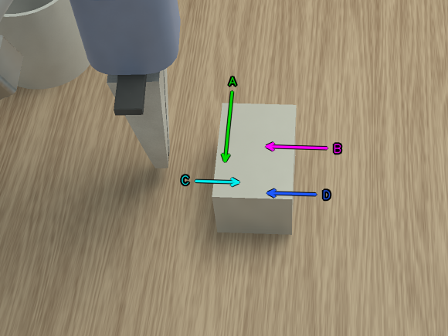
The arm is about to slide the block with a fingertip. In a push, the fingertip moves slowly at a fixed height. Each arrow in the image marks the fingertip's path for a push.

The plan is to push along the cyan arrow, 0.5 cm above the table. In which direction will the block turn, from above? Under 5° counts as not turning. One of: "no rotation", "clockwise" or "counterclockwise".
no rotation
